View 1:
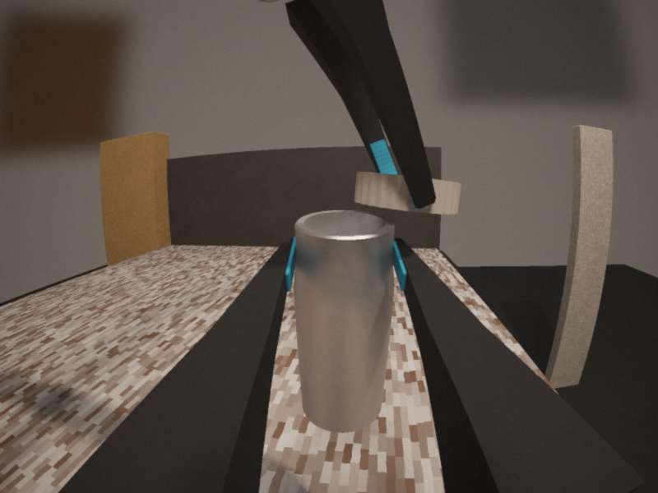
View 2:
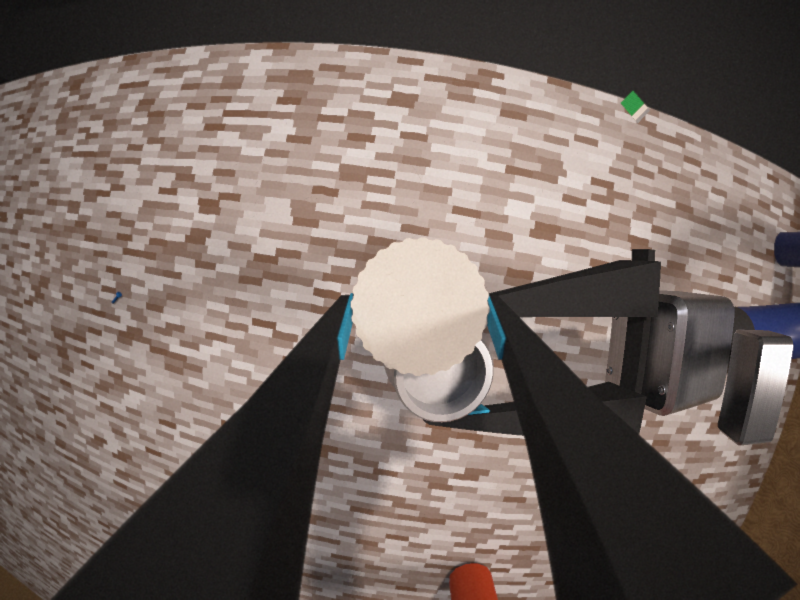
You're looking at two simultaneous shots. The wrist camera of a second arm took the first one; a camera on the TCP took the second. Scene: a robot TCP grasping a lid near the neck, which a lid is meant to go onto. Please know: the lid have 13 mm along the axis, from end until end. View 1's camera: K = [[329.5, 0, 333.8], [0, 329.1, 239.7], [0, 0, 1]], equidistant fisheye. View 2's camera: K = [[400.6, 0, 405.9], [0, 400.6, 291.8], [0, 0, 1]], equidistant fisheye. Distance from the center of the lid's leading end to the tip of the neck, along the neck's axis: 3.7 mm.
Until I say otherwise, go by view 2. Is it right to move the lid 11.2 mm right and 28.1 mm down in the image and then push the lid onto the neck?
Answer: Not yet. Swing the lid's rear end 7 degrees right and 5 degrees down in the image, pivoting on its leading end. Then make that move, and push it straight on.
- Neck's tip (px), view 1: (344, 221)
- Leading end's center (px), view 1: (406, 206)
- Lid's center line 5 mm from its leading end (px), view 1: (407, 195)
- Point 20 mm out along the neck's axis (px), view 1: (345, 172)
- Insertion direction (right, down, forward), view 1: [0.00, 0.95, 0.33]
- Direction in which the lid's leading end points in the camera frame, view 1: [-0.08, 0.98, 0.20]
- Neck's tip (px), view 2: (445, 375)
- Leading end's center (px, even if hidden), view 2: (419, 305)
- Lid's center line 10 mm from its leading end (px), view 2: (420, 306)
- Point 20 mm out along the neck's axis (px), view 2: (458, 391)
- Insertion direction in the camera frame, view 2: [-0.13, -0.08, 0.99]
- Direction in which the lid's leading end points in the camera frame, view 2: [0.00, 0.00, 1.00]
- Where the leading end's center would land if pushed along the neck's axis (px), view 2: (417, 304)
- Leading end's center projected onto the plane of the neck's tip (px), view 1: (405, 214)
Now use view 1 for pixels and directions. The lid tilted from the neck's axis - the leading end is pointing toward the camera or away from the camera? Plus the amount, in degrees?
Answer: Toward, 8 degrees
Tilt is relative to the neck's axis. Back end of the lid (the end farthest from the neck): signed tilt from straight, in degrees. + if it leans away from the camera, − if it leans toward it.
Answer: 8°
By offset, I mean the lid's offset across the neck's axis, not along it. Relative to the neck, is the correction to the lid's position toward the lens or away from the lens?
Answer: Toward the lens
